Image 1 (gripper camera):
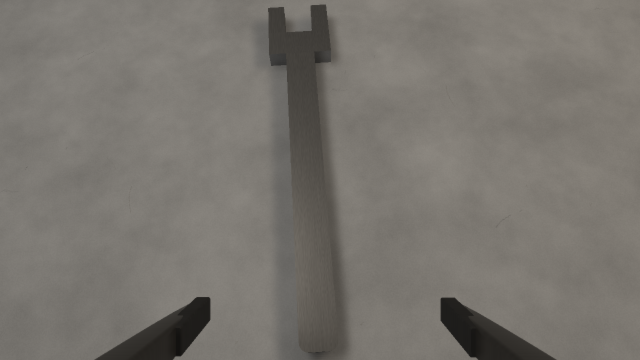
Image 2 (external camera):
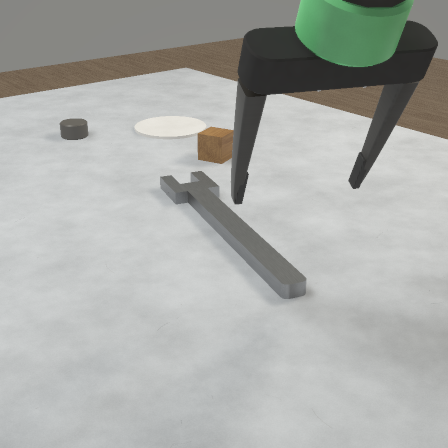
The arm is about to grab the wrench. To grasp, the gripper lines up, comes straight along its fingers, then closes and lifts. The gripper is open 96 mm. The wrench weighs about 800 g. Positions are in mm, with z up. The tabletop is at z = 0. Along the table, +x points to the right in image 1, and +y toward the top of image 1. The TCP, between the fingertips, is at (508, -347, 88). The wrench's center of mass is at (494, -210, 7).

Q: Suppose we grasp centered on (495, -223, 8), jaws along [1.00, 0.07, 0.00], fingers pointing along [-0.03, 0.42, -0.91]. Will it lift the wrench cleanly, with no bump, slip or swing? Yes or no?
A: Yes
